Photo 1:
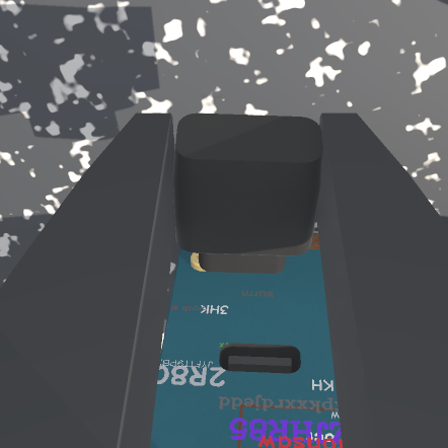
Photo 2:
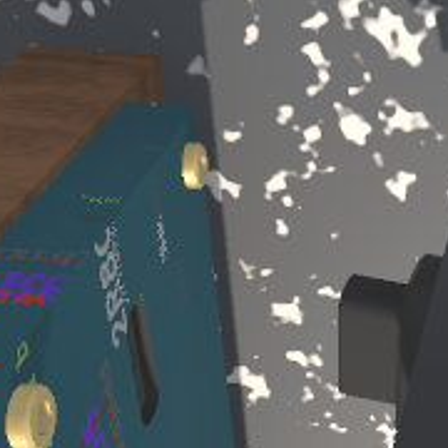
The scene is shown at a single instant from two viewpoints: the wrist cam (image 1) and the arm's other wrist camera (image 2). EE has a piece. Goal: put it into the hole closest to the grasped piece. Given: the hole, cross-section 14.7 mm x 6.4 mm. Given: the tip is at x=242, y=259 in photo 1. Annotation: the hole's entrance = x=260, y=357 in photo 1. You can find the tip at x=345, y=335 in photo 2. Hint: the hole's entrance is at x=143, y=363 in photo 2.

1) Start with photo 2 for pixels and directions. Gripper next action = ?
Tilt the piece's tail end 8° toward the top of the picture and 6° to the far side, pivoting on its tip. Roll it 3° clockwise, as seen from its tail end. Shift the piece 4.3 mm toward the bottom of the picture. Then guide it straight in.
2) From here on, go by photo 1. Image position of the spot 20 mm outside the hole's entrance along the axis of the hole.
x=261, y=277
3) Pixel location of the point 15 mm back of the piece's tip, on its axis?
x=245, y=198
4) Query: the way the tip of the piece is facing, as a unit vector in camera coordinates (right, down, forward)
[-0.04, 0.69, 0.72]
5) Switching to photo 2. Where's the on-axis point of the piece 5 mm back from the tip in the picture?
x=389, y=343
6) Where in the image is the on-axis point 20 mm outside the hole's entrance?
x=329, y=373
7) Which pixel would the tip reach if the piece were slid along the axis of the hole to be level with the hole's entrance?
x=146, y=323
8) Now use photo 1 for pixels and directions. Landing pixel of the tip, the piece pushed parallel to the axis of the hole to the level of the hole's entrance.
x=242, y=345
